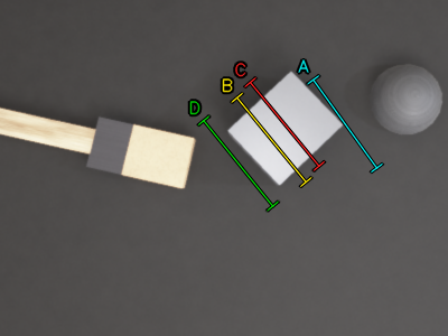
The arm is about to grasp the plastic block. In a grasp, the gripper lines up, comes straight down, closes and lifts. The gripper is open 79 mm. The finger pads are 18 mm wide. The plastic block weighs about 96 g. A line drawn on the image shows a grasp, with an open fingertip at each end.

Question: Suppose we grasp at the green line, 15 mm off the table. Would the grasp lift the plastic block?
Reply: No.
